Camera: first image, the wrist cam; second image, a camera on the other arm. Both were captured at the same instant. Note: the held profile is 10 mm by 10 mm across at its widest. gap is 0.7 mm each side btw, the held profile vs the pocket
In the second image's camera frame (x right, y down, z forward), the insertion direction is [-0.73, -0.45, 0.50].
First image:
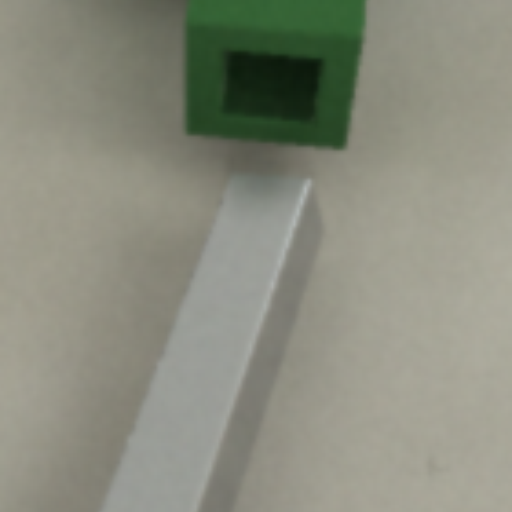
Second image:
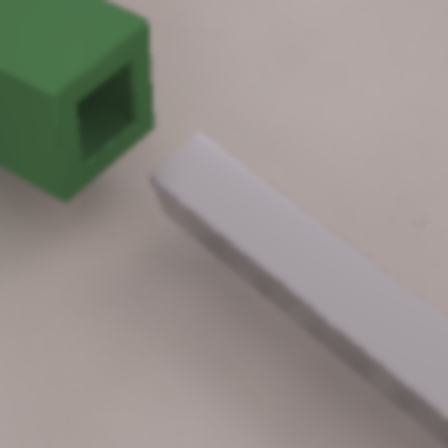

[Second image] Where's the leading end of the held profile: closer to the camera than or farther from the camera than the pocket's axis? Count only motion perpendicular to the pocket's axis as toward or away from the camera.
farther

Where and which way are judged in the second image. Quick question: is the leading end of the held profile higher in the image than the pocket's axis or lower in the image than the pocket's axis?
lower

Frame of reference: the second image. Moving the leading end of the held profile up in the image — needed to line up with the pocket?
yes

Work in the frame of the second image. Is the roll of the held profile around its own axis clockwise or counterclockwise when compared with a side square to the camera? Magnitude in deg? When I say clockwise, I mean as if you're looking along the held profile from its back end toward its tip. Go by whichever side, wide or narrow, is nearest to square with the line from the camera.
clockwise, 18°

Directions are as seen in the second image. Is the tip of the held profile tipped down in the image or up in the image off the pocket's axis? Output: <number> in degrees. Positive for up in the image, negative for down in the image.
8

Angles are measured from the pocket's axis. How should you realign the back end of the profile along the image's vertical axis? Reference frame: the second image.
Tilt it up

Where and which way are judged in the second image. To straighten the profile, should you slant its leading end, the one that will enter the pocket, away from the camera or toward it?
toward

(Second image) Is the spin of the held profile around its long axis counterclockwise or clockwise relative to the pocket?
counterclockwise

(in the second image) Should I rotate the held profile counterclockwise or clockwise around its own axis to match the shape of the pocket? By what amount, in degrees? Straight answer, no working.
clockwise, 15°
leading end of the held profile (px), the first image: (278, 203)
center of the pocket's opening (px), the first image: (269, 90)
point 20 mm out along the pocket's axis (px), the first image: (253, 226)
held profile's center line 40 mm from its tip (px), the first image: (170, 503)
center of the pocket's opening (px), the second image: (108, 113)
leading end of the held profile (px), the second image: (182, 173)
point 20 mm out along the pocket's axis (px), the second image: (221, 172)
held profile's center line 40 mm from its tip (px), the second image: (391, 338)
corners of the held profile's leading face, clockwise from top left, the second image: (148, 176), (201, 130), (215, 171), (165, 216)
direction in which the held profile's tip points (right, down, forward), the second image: [-0.59, -0.56, 0.58]
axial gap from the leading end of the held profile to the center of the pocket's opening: 11.1 mm
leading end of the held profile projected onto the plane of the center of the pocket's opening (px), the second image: (123, 142)
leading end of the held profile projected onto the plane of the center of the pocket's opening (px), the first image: (285, 131)
